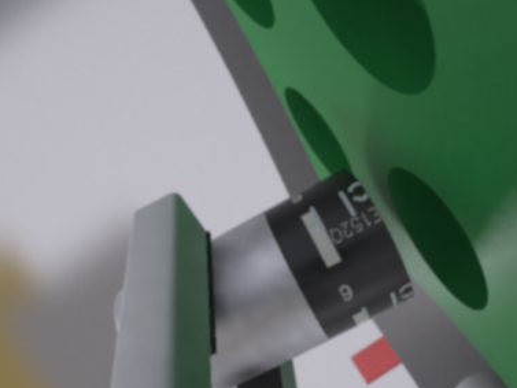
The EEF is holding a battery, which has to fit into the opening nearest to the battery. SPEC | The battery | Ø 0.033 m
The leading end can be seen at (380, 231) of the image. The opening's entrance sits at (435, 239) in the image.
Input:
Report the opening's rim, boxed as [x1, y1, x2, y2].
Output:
[387, 167, 488, 310]

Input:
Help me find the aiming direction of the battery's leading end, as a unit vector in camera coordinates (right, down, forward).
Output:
[0.85, -0.45, -0.27]

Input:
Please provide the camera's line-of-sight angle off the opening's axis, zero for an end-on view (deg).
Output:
72°

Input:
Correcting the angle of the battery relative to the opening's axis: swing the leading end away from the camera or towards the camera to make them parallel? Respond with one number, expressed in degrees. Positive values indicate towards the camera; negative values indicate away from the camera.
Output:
-6

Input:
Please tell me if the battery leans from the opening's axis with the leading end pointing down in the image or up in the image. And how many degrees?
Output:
Down, 6°

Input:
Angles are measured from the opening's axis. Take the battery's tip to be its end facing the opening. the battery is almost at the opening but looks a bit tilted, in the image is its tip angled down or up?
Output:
its tip is angled down.

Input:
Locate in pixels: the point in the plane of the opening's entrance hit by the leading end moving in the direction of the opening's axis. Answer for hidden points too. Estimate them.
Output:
(402, 216)

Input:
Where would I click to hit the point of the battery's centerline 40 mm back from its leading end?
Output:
(227, 311)

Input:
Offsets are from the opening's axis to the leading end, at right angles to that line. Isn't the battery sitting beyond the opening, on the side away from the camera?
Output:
Yes

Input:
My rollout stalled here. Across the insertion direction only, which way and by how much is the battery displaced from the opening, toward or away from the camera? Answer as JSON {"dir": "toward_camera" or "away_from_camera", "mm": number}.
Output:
{"dir": "away_from_camera", "mm": 12.0}

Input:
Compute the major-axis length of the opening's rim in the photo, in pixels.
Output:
168 px

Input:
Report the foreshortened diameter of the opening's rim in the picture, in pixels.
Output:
50 px

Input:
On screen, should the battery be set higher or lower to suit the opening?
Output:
lower

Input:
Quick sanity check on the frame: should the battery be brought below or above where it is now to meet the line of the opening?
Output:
Below

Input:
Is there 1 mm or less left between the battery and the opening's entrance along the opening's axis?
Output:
No
